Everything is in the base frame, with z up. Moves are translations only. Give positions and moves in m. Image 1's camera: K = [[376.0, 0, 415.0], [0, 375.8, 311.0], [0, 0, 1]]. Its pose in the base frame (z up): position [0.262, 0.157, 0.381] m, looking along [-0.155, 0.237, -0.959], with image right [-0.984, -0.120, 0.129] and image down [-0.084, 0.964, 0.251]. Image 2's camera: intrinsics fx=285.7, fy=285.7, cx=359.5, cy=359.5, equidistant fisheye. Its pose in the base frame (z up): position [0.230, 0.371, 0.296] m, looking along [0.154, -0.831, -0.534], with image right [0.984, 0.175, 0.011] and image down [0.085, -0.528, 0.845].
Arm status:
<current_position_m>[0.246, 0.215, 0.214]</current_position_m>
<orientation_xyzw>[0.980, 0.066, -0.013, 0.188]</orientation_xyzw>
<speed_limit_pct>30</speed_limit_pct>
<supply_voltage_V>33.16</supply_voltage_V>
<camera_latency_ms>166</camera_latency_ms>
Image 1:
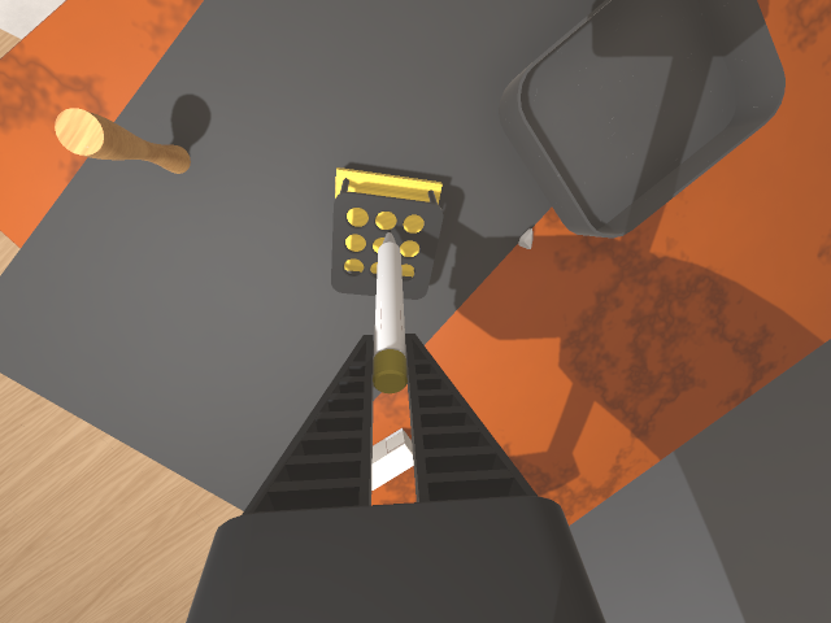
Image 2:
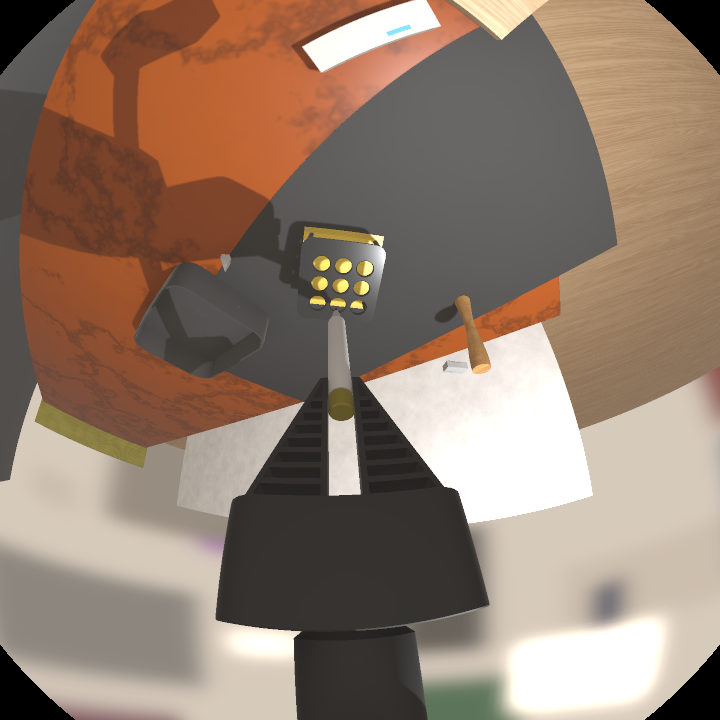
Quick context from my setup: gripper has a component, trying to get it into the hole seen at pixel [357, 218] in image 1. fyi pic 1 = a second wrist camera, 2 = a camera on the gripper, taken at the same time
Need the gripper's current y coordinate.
0.215
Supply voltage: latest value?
33.16 V
